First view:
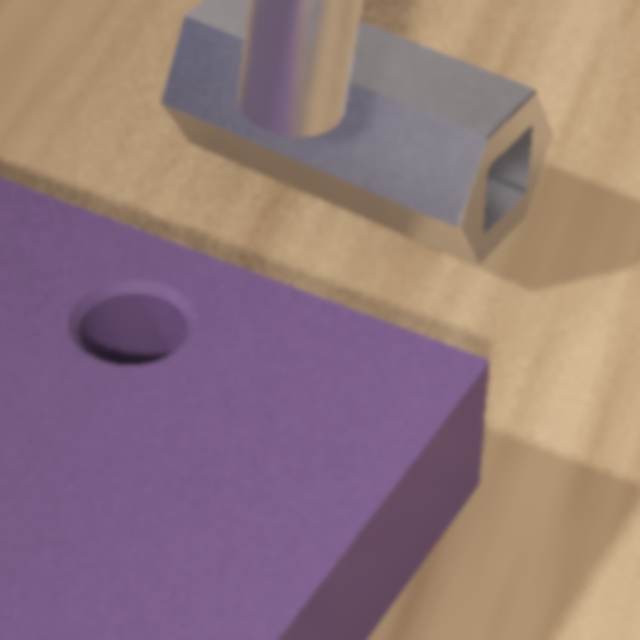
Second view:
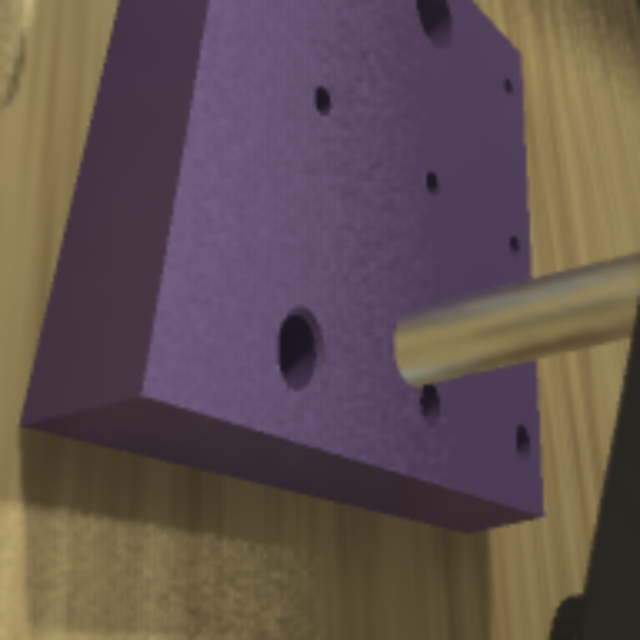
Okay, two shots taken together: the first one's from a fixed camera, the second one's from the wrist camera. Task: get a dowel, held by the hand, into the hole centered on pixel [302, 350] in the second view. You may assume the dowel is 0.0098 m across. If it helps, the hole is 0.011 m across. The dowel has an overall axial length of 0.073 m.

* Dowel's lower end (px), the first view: x=290, y=103
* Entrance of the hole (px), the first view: x=132, y=321
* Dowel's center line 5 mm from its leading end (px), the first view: x=297, y=58
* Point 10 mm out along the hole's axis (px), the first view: x=127, y=244
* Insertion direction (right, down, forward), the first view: [0.00, 0.69, 0.73]
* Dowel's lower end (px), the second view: x=415, y=347
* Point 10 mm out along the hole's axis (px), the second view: x=360, y=335
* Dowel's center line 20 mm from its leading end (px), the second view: x=545, y=315
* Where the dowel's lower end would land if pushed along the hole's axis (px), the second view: x=242, y=389
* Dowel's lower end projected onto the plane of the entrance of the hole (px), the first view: x=291, y=319
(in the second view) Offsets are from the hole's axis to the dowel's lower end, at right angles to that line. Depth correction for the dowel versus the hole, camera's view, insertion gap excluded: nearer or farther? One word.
farther
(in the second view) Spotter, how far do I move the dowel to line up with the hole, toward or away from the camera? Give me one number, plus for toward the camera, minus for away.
-15.5 mm
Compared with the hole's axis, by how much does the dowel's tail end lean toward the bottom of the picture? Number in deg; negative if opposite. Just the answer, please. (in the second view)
0
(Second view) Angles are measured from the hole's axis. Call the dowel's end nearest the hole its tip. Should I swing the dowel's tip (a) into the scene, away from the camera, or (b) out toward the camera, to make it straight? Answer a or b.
b
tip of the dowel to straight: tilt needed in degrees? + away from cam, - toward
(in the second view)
-7°
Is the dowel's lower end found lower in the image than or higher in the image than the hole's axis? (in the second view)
Lower
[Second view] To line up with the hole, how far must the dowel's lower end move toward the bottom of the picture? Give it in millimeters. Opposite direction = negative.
-3.2
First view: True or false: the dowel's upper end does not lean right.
false
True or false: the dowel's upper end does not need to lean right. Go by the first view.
true
